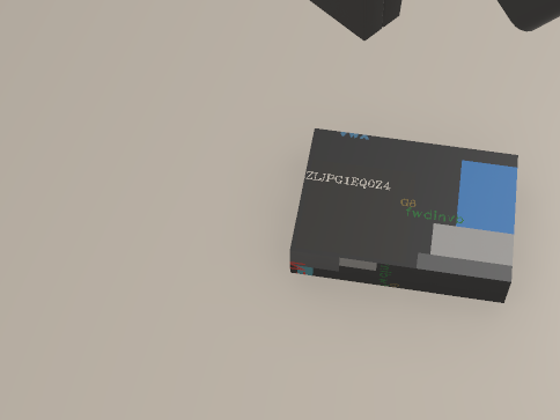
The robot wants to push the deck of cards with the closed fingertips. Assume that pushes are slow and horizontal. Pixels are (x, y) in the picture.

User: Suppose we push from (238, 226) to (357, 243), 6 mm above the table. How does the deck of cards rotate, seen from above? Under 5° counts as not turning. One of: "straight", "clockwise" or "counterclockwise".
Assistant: counterclockwise
